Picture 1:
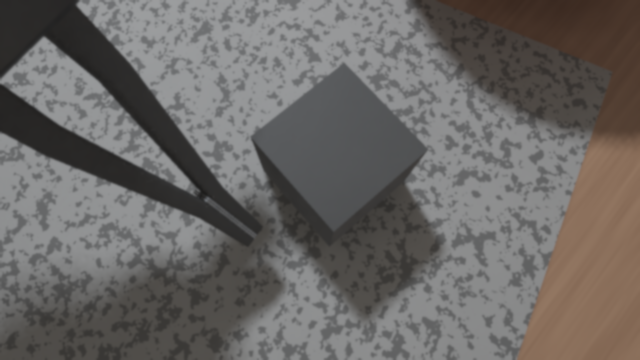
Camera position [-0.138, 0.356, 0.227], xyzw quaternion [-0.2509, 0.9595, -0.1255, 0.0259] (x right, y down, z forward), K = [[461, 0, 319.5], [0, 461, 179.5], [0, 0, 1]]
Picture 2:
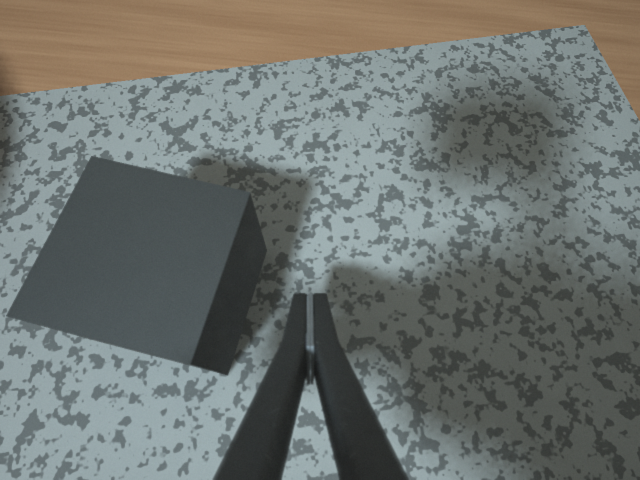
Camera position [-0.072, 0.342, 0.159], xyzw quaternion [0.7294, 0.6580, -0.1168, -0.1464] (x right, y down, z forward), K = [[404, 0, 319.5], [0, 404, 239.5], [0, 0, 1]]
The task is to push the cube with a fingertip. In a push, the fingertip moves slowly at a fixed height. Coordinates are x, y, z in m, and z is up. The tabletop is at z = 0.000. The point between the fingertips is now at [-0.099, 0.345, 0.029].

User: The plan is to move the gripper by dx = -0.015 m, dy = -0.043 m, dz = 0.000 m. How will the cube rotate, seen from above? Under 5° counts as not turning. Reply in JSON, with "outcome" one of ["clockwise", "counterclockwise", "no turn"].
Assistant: {"outcome": "no turn"}

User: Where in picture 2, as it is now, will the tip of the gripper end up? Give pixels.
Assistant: [176, 278]

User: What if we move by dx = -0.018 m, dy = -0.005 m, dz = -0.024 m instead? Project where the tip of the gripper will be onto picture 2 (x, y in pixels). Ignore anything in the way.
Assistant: [293, 277]

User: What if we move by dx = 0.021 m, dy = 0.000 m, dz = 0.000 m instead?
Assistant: [316, 376]

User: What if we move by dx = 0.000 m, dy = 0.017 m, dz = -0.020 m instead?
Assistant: [354, 315]

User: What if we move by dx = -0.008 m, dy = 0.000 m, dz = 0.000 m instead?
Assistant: [307, 284]

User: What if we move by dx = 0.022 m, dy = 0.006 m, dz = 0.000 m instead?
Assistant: [335, 378]

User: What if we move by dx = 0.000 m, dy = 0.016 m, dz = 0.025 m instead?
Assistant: [370, 284]

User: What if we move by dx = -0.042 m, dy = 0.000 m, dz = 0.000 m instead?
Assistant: [298, 194]

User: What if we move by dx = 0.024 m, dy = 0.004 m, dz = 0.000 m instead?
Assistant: [330, 385]
